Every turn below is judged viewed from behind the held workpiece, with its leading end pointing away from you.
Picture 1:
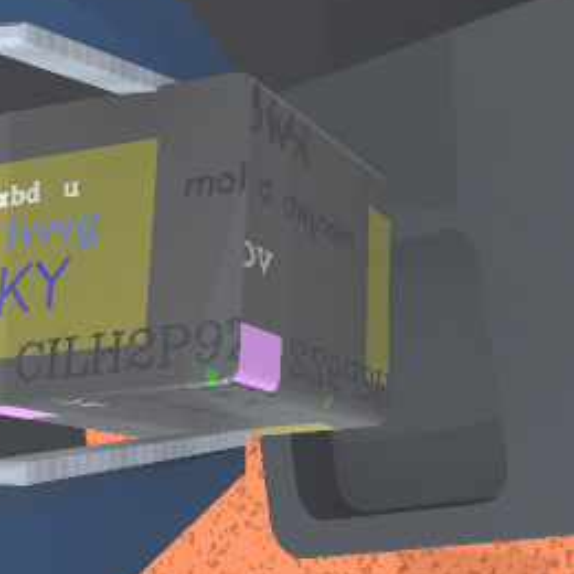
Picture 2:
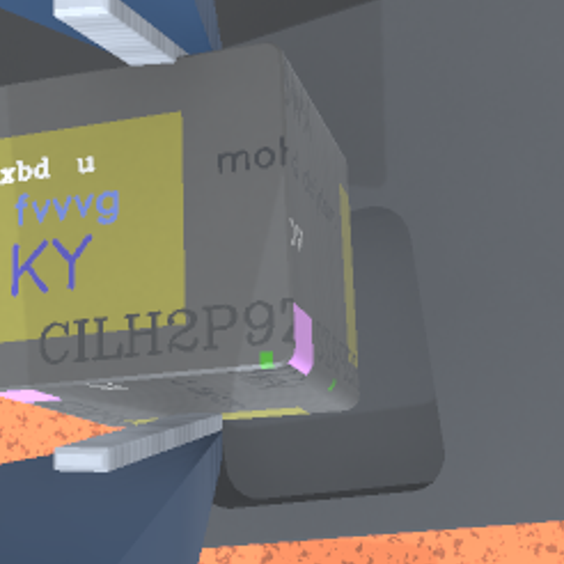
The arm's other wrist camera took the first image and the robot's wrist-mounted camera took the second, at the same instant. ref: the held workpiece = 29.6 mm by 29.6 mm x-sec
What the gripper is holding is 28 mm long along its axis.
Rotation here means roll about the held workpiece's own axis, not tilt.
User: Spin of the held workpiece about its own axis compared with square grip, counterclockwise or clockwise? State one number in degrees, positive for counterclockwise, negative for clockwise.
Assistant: +6
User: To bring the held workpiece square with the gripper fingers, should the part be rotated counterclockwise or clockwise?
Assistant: Clockwise
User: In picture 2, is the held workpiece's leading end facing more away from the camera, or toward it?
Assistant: Away
